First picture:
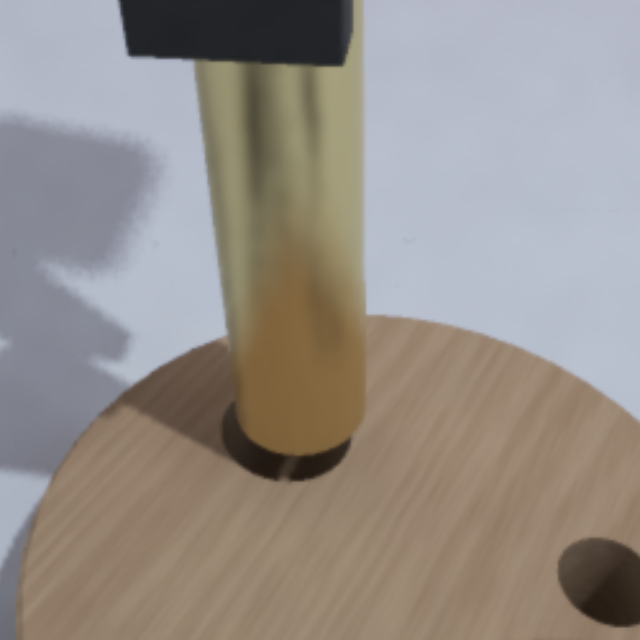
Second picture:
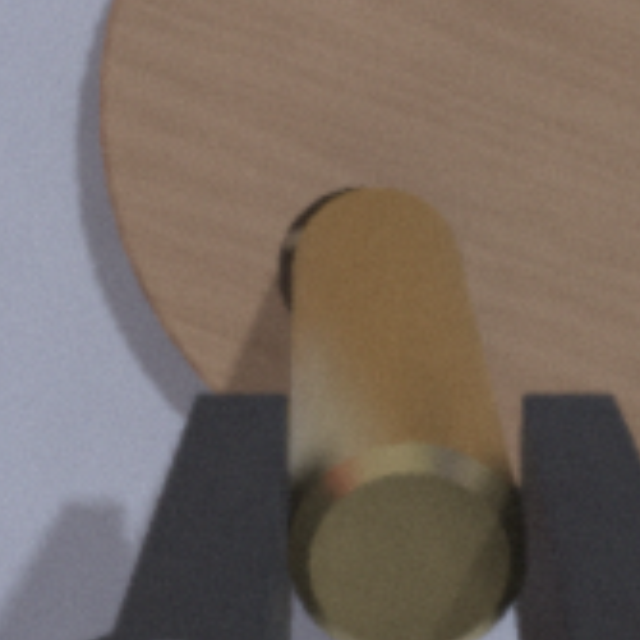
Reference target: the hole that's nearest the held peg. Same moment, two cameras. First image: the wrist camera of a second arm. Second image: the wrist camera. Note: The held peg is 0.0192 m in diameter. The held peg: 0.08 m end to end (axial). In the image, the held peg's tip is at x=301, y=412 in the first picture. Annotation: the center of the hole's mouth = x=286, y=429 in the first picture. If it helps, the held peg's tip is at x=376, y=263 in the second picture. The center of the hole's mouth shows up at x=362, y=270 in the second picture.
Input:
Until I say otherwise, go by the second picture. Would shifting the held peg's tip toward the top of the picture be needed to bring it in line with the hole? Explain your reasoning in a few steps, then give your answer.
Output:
Tip at x=376, y=263, hole at x=362, y=270
Gap along the axis ≈ 6.2 mm
Pushed straight in, it lands at x=376, y=253
Its miss has a component of 17.4 px toward the top of the picture
Scale that way ≈ 8.29 px/mm
Offset = 17.4 / 8.29 = 2.1 mm
=> no

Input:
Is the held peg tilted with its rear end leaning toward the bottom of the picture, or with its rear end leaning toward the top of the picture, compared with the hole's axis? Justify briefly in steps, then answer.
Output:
Tip at x=376, y=263
50 mm back along its center line: x=394, y=423
If it were straight, that would be at x=379, y=365
The difference has a component of 59.2 px toward the bottom of the picture
At about 10.6 px/mm, that's 59.2 / 10.6 = 5.6 mm
Its rear end leans asin(5.6 / 50) = 6° that way, so its tip points toward the top of the picture
=> down

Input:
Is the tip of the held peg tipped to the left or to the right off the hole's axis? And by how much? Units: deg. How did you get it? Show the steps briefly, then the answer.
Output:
Tip at x=376, y=263
50 mm back along its center line: x=394, y=423
If it were straight, that would be at x=379, y=365
The difference has a component of 15.4 px to the right
At about 10.95 px/mm, that's 15.4 / 10.95 = 1.4 mm
Its rear end leans asin(1.4 / 50) = 2° that way, so its tip points to the left
=> left, 2°

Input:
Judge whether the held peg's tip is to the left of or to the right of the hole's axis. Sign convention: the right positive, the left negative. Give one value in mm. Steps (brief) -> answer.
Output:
Tip at x=376, y=263, hole at x=362, y=270
Gap along the axis ≈ 6.2 mm
Pushed straight in, it lands at x=376, y=253
Its miss has a component of 14.3 px to the right
Scale that way ≈ 8.45 px/mm
Offset = 14.3 / 8.45 = 1.7 mm
=> 1.7

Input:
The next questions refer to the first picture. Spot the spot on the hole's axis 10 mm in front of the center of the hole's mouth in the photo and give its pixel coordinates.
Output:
x=291, y=384

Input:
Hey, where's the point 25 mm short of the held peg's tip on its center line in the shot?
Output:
x=293, y=285

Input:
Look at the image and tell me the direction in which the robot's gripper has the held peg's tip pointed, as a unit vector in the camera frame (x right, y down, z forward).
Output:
[0.02, 0.77, 0.64]

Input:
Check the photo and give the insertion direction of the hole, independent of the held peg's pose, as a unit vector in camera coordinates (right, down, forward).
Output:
[-0.09, 0.78, 0.62]

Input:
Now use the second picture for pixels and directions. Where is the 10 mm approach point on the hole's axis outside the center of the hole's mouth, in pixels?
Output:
x=361, y=287

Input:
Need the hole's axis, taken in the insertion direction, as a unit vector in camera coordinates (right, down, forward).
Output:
[0.00, -0.28, 0.96]

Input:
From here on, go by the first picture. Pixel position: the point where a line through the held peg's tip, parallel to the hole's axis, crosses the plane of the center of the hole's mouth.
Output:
x=298, y=440
